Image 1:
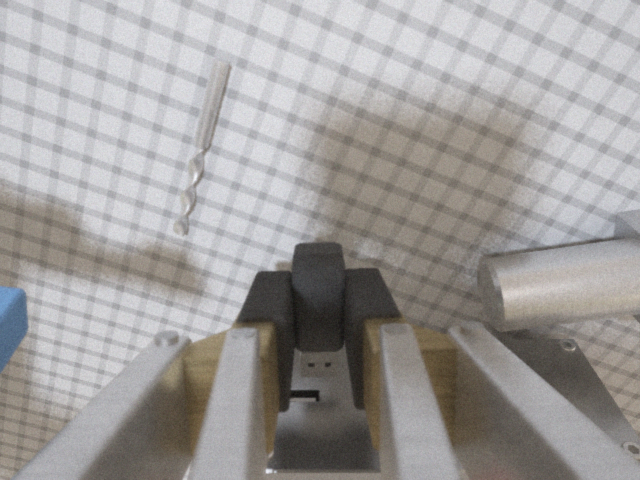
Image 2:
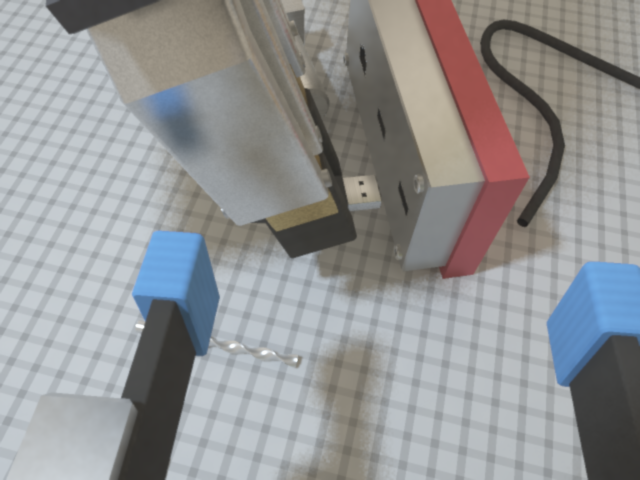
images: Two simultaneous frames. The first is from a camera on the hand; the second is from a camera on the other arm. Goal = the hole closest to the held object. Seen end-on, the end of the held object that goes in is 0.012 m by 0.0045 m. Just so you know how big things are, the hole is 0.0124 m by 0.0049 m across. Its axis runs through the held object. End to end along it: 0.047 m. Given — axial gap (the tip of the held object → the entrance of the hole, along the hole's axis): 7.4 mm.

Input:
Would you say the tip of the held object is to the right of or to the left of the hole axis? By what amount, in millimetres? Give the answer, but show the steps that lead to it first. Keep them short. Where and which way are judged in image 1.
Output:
Tip at [319, 372], hole at [300, 395]
Gap along the axis ≈ 7.4 mm
Pushed straight in, it lands at [320, 388]
Its miss has a component of 19.7 px right
Scale that way ≈ 3.04 px/mm
Offset = 19.7 / 3.04 = 6.5 mm
So: 6.5 mm right
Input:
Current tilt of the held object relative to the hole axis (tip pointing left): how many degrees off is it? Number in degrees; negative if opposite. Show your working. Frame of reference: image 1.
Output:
Tip at [319, 372]
30 mm back along its center line: [318, 298]
If it were straight, that would be at [317, 298]
The difference has a component of 1.5 px right
At about 3.42 px/mm, that's 1.5 / 3.42 = 0.4 mm
Its rear end leans asin(0.4 / 30) = 1° that way, so its tip points left
So: 1
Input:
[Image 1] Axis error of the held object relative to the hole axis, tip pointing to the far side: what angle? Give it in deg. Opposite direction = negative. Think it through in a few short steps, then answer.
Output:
If it were straight, the held object would be seen about 45° from end-on
It's seen about 45° from end-on
Its rear end leans 45 - 45 = 0°
So: 0
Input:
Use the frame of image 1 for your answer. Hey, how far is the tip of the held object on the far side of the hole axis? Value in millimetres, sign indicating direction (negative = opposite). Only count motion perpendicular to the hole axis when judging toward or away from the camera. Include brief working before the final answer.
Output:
Image 1: tip at [319, 372], hole at [300, 395]
Image 2: tip at [377, 191], hole at [403, 198]
Let g be the gap along the axis, d the offset away from image 1's camera, and s the offset to the right in image 1
s ≈ 6.5 mm
In image 1 it looks 6.7 mm out along the axis: 0.67 g + 0.74 d - 0.02 s = 6.7
In image 2 it looks 8.7 mm out along the axis: 0.97 g + 0.21 d + 0.16 s = 8.7
Solving: g = 7.3 mm, d = 2.6 mm
So: 2.6
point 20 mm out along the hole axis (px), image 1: [297, 349]
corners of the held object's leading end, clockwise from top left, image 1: [301, 368], [337, 367], [338, 377], [301, 378]
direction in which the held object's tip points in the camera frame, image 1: [0.01, 0.86, 0.50]
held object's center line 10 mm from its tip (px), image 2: [350, 194]
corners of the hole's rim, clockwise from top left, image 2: [400, 180], [408, 209], [406, 216], [398, 188]
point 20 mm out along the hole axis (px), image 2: [346, 205]
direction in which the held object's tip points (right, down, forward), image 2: [0.99, -0.11, 0.10]
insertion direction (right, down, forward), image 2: [0.99, -0.13, 0.11]
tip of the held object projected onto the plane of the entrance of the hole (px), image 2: [397, 188]
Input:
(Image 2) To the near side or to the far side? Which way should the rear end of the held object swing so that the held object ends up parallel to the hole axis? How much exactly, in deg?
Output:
0°
